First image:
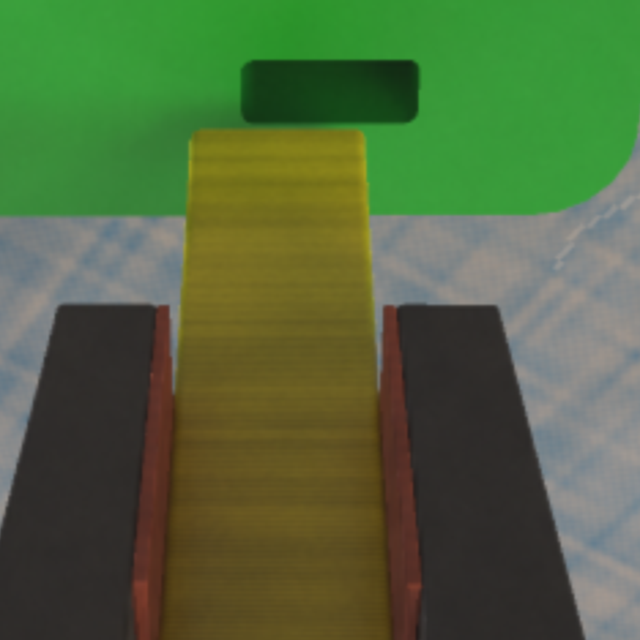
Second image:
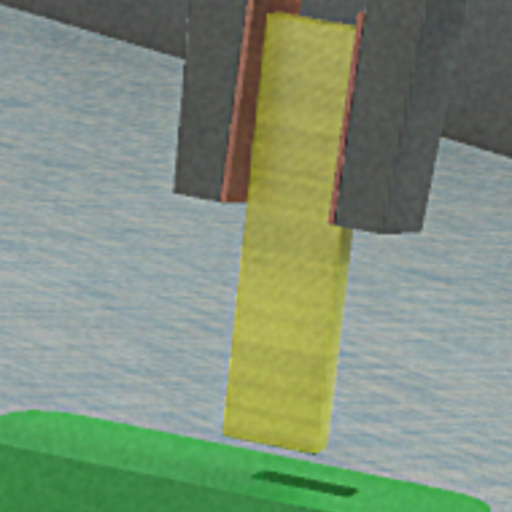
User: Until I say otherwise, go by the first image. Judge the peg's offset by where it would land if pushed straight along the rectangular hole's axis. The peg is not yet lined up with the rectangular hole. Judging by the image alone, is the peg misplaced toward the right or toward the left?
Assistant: Toward the left

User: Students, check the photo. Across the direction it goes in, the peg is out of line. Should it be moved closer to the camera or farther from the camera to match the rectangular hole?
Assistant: Closer

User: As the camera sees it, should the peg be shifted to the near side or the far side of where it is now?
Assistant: the near side

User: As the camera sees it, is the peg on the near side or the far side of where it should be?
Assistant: the far side
